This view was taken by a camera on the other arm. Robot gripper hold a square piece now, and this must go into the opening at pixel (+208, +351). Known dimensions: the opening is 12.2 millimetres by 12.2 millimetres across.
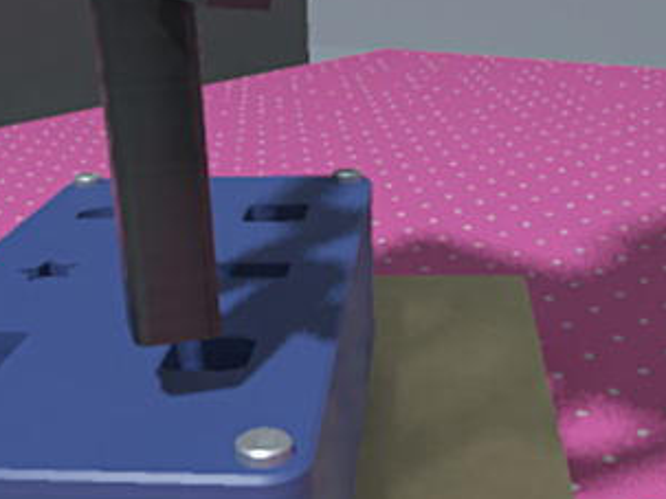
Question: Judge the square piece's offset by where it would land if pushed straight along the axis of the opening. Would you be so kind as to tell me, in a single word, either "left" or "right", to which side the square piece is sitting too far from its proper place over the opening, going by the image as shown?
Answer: left
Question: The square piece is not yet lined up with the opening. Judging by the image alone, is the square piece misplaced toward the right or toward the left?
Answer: Toward the left
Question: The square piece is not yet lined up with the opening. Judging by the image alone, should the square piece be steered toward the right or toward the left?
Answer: Toward the right
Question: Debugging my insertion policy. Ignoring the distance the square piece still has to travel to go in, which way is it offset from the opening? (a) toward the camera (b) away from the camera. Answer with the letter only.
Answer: a
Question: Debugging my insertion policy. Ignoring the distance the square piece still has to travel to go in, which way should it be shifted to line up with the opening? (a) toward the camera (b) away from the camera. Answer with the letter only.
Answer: b
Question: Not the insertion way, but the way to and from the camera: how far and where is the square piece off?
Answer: 12.6 mm too close to the camera
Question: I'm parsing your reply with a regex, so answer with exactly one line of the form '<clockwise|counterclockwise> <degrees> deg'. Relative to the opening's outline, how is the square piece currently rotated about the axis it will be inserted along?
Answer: counterclockwise 22 deg
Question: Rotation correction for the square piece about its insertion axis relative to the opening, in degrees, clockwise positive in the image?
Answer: +22
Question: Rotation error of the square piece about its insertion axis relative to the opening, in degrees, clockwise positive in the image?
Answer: -22
